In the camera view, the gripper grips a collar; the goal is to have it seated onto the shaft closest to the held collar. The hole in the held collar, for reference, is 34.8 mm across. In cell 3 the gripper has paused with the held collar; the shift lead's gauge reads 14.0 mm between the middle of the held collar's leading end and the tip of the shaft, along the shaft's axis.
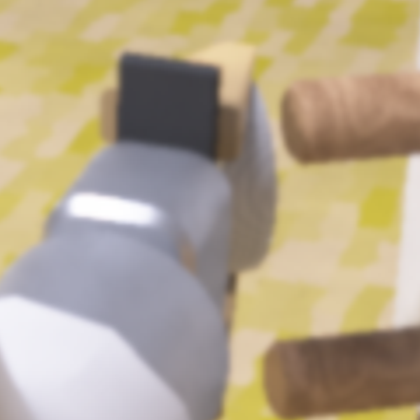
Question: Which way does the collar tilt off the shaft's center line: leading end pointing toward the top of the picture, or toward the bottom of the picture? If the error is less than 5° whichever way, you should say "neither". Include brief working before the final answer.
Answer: Leading end at (242, 167)
10 mm back along its center line: (206, 170)
If it were straight, that would be at (206, 170)
The difference has a component of 0.0 px toward the top of the picture
At about 3.79 px/mm, that's 0.0 / 3.79 = 0.0 mm
Its back end leans asin(0.0 / 10) = 0° that way
=> neither
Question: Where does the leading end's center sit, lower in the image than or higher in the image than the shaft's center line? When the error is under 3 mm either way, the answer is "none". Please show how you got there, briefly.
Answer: Leading end at (242, 167), shaft at (292, 123)
Gap along the axis ≈ 14.0 mm
Pushed straight on, it lands at (291, 163)
Its miss has a component of 40.3 px toward the bottom of the picture
Scale that way ≈ 3.75 px/mm
Offset = 40.3 / 3.75 = 10.7 mm
=> lower
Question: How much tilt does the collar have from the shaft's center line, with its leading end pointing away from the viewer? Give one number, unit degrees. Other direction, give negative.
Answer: 0
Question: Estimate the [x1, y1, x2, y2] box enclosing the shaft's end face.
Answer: [279, 87, 304, 158]
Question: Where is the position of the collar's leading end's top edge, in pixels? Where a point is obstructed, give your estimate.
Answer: (233, 64)
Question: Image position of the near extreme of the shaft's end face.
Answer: (304, 122)
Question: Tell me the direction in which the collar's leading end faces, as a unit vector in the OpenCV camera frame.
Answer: [0.95, -0.07, 0.29]
